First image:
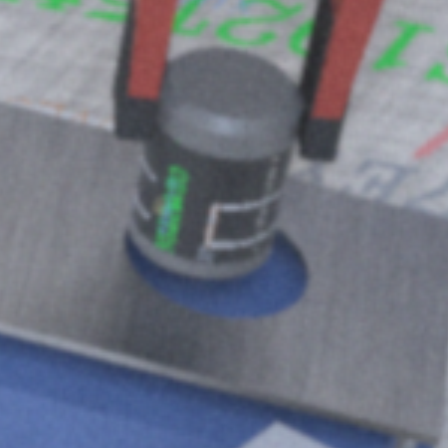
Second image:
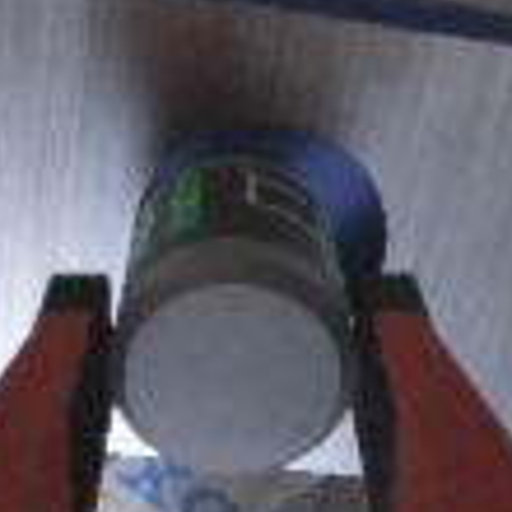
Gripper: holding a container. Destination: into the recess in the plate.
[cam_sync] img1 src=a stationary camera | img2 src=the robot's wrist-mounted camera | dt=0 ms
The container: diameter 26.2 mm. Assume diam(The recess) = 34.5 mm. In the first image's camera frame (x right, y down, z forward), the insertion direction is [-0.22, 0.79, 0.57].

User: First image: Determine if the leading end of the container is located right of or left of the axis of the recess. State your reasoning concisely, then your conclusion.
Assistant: Leading end at (198,241), recess at (216,257)
Gap along the axis ≈ 2.1 mm
Pushed straight in, it lands at (195,250)
Its miss has a component of 22.0 px left
Scale that way ≈ 5.52 px/mm
Offset = 22.0 / 5.52 = 4.0 mm
=> Left
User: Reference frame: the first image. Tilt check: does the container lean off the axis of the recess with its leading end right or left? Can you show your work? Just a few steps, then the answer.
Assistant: Leading end at (198,241)
30 mm back along its center line: (226,106)
If it were straight, that would be at (238,108)
The difference has a component of 11.4 px left
At about 5.69 px/mm, that's 11.4 / 5.69 = 2.0 mm
Its back end leans asin(2.0 / 30) = 4° that way, so its leading end points right
=> Right
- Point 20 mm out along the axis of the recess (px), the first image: (243,170)
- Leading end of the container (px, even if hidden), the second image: (232,246)
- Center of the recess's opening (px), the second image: (260,245)
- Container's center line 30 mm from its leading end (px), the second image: (232,357)
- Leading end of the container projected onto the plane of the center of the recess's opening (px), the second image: (231,240)
